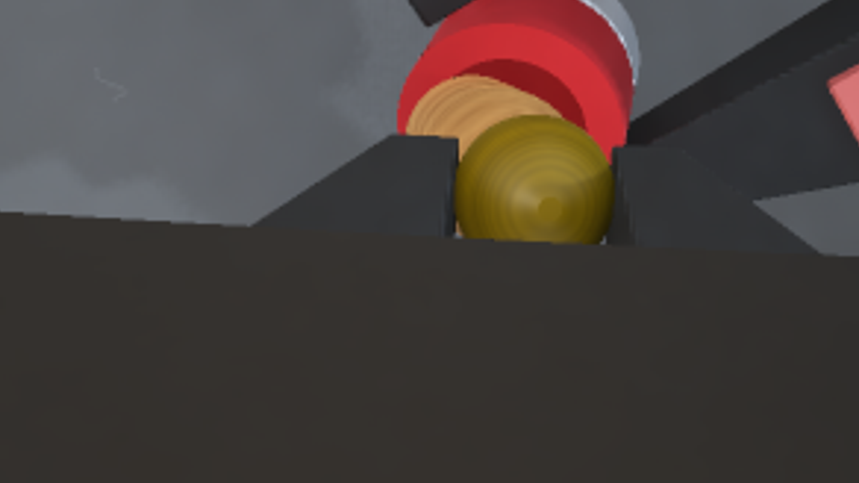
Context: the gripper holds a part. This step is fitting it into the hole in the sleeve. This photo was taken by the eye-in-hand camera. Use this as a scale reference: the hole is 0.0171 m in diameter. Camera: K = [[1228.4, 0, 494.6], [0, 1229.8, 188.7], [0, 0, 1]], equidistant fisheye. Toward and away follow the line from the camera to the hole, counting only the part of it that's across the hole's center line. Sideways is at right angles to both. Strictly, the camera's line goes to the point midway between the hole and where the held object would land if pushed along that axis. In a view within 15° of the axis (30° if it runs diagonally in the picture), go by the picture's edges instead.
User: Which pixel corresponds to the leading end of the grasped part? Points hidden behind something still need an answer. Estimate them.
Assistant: (470, 141)
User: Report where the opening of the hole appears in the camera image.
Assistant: (508, 132)
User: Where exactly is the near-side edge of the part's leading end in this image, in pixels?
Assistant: (490, 82)
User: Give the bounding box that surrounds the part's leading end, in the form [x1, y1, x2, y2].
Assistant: [409, 79, 531, 202]
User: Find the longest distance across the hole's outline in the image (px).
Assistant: 157
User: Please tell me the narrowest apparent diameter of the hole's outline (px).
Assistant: 139
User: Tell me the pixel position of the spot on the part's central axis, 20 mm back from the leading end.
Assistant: (500, 166)
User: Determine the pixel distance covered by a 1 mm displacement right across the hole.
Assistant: 9.2
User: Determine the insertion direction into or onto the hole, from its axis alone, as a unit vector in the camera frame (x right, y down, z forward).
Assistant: [0.18, -0.46, 0.87]
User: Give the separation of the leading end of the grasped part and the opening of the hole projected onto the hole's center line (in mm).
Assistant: 3
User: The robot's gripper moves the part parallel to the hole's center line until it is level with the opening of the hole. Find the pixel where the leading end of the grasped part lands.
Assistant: (476, 129)
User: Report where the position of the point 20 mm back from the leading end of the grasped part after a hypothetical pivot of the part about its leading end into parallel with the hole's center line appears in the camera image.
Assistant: (428, 233)
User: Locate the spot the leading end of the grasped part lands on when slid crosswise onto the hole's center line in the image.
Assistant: (504, 144)
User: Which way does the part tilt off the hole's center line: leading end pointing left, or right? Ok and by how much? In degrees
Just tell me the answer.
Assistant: 10.7° left
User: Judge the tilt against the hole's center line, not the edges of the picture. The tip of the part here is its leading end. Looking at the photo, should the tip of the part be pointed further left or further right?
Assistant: It should be pointed further right.
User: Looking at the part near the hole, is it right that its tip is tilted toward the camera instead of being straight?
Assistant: No
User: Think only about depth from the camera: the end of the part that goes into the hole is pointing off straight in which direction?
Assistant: Away from the camera
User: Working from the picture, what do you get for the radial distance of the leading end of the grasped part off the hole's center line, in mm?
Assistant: 4
